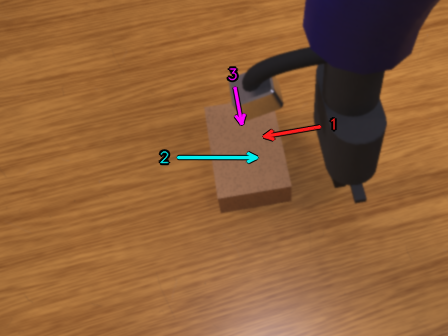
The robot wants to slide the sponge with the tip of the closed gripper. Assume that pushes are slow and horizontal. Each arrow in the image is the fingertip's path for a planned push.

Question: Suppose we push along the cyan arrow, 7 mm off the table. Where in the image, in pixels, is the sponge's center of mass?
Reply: (247, 153)

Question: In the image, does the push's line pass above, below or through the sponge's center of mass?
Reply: Through it

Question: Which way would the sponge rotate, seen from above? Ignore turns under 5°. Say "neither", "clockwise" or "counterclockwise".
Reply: neither
